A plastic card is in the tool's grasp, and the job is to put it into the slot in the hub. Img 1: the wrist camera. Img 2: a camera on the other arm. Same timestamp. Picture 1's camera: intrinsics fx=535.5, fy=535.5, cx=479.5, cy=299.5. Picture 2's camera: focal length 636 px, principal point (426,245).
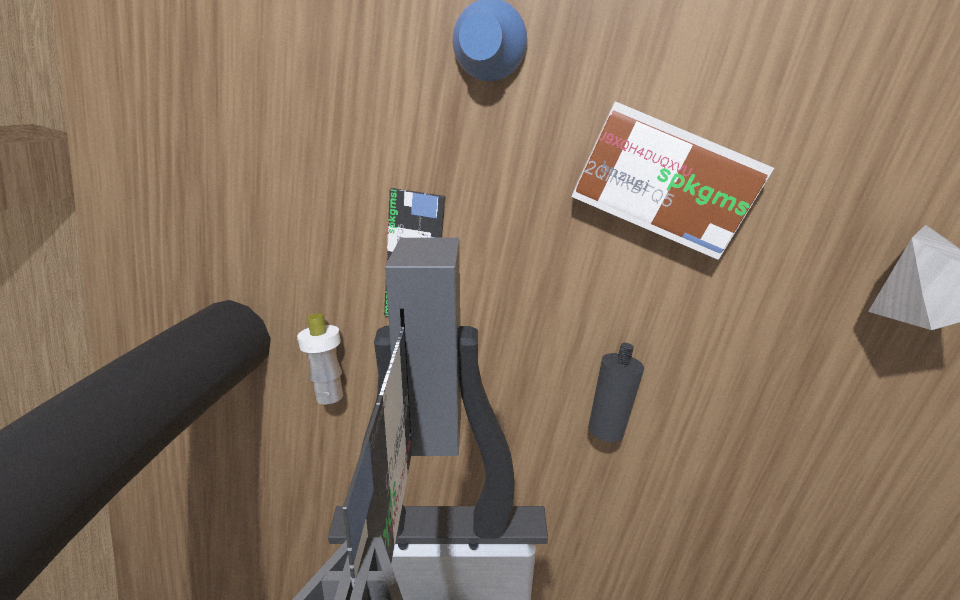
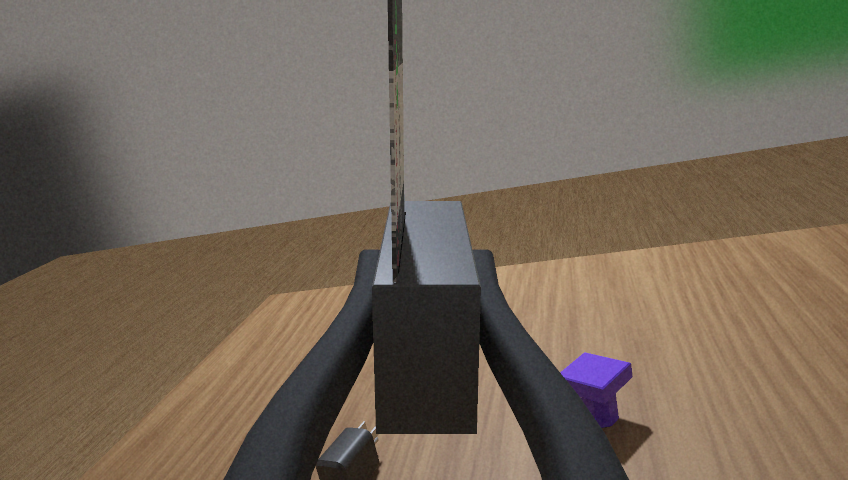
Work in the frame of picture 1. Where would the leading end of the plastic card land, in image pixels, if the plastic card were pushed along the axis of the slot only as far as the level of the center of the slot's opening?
(406,394)
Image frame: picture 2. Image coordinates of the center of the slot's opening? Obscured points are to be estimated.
(400,238)
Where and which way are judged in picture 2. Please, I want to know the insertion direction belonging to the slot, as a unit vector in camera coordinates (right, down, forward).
[0.00, 0.95, 0.30]
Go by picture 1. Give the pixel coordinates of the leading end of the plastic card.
(406,394)
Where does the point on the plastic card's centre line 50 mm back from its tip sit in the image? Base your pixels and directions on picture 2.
(396,39)
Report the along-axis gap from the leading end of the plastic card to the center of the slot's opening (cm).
0.01 cm
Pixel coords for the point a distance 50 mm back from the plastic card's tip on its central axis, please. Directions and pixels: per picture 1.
(383,490)
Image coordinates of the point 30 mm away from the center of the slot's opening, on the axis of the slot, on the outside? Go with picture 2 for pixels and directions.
(398,123)
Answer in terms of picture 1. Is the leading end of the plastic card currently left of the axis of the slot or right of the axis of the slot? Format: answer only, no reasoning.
Right
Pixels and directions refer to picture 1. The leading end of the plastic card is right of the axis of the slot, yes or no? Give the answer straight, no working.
Yes
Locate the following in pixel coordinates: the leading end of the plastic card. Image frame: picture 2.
(399,245)
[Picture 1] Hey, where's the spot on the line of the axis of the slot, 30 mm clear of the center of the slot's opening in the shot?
(393,427)
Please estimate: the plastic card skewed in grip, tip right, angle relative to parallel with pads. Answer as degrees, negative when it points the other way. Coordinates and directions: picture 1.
0
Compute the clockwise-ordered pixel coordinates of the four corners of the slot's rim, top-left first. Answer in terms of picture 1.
(399,310), (404,310), (411,439), (407,439)
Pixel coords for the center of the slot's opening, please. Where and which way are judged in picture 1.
(405,378)
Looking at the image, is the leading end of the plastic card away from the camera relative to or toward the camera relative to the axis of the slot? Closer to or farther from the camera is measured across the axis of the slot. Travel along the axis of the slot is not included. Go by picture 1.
Away
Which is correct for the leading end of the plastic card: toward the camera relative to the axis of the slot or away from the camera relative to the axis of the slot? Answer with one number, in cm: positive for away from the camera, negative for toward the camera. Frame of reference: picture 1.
+0.65
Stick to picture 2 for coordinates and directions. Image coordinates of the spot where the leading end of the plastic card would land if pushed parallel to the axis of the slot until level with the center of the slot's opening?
(399,245)
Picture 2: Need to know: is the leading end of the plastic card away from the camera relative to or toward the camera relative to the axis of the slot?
Toward
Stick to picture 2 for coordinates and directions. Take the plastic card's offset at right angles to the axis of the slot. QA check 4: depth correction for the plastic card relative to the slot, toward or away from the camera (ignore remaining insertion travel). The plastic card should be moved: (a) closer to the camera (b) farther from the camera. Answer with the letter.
b
